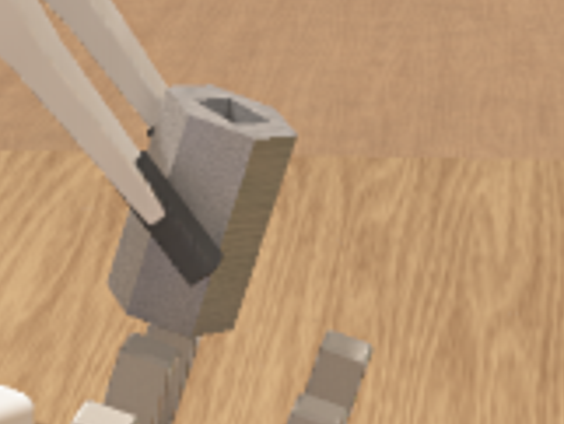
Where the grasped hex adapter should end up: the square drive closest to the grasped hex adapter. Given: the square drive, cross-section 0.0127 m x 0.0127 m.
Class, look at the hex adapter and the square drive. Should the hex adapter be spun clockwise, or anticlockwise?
anticlockwise

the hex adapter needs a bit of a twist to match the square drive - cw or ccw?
ccw

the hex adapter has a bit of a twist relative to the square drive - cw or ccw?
cw

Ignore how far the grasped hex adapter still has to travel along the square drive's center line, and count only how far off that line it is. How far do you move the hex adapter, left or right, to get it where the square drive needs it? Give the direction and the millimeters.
1.2 mm left
